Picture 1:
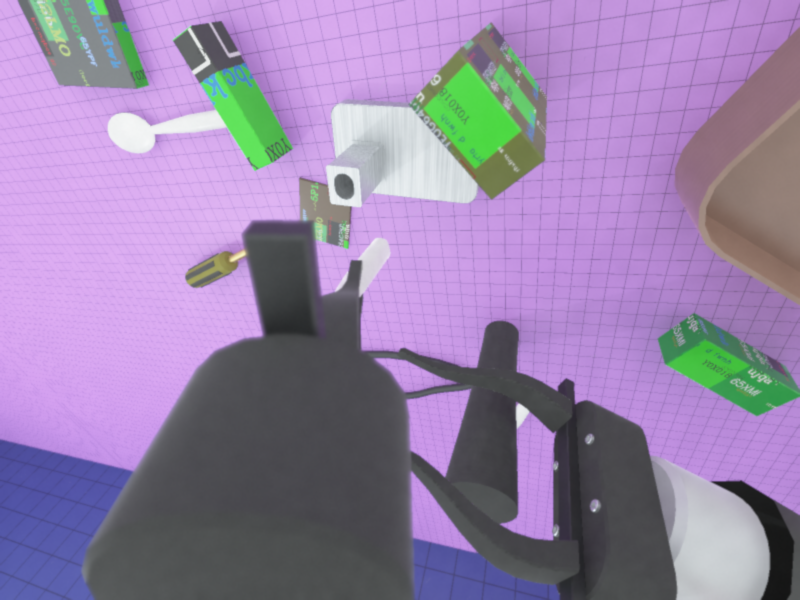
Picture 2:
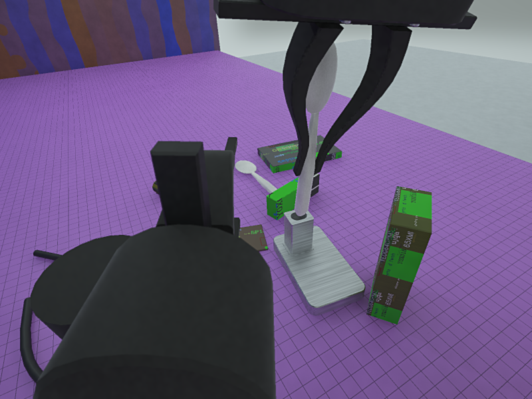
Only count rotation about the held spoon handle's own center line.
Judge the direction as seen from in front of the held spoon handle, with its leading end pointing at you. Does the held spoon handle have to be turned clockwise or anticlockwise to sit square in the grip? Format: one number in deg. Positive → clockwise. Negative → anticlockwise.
-20
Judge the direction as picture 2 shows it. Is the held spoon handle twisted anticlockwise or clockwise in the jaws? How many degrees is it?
20 degrees anticlockwise
